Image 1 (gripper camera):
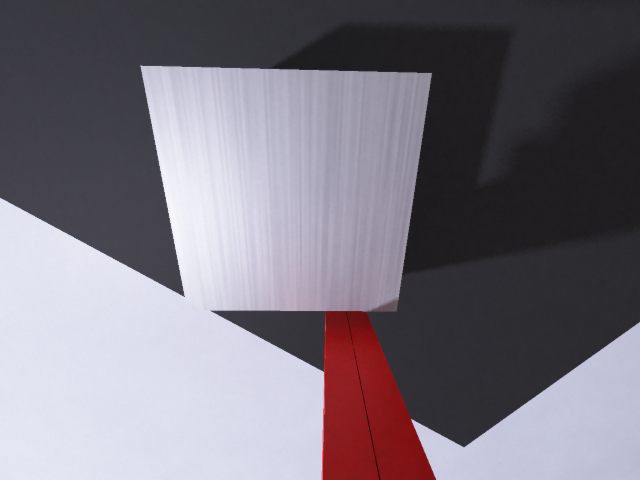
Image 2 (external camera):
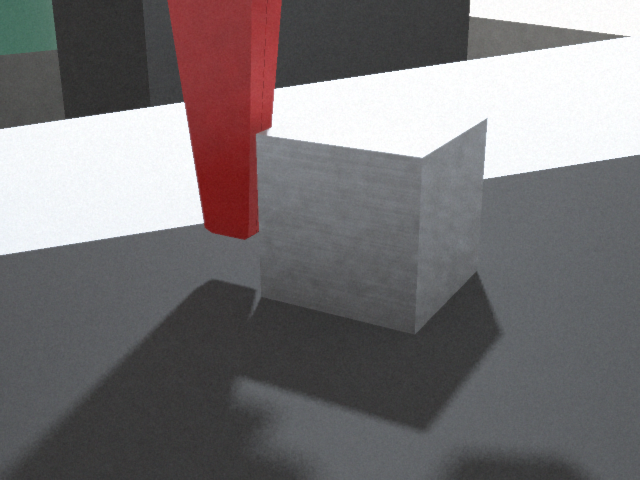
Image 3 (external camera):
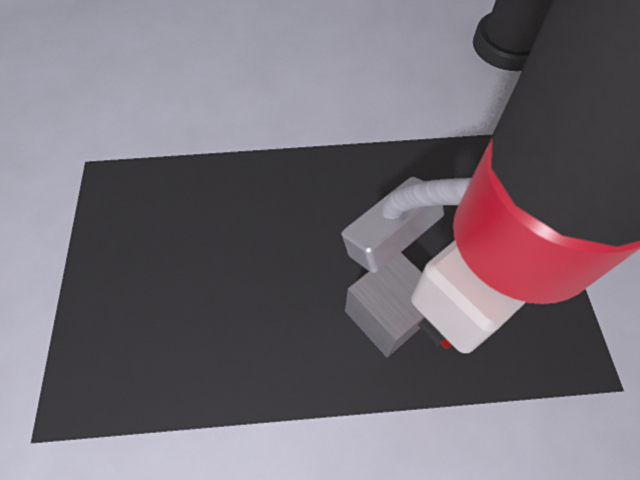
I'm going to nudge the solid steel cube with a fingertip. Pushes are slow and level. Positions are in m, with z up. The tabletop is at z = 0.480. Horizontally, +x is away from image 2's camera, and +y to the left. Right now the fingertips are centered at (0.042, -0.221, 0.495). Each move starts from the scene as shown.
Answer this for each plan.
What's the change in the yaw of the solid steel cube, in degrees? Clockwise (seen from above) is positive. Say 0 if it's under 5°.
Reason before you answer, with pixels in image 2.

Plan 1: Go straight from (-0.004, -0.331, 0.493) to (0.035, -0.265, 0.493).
Center of mass: (374, 207)
Path: (598, 294) to (365, 245)
Looking along the push, its line passes 0.001 m right of the center of mass.
That leaves almost no lever to turn it.
Answer: 0

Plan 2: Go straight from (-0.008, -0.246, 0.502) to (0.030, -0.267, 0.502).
Center of mass: (374, 207)
Path: (303, 270) to (371, 224)
Looking along the push, its line passes 0.001 m right of the center of mass.
That leaves almost no lever to turn it.
Answer: 0

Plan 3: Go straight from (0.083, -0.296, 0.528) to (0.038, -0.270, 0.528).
Center of mass: (374, 207)
Path: (442, 108) to (382, 140)
The line of the push goes through the center of mass.
That leaves almost no lever to turn it.
Answer: 0
